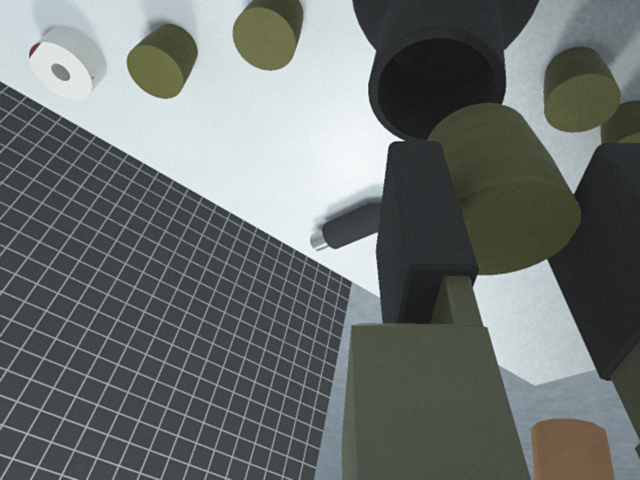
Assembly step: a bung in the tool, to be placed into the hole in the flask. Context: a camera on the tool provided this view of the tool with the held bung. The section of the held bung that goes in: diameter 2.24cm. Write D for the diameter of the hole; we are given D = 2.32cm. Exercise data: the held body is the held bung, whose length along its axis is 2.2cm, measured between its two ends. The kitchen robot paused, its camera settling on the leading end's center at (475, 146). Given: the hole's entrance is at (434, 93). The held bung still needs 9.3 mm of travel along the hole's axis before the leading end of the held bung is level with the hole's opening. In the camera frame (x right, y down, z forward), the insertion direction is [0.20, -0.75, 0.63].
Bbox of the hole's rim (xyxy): [377, 38, 495, 140]
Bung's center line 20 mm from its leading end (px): (499, 223)
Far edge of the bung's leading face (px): (472, 182)
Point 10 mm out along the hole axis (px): (431, 123)
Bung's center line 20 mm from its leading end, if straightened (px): (476, 221)
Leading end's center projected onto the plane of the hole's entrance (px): (475, 117)

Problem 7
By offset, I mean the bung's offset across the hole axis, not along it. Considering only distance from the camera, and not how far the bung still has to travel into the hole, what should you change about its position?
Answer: Move it closer to the camera

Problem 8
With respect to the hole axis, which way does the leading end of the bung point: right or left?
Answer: Left

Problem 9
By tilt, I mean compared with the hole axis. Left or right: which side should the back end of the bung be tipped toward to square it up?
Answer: Left

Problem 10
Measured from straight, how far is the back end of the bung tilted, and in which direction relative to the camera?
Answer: 2°, away from the camera

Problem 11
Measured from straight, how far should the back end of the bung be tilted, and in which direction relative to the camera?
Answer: 2°, toward the camera
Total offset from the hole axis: 10.3 mm
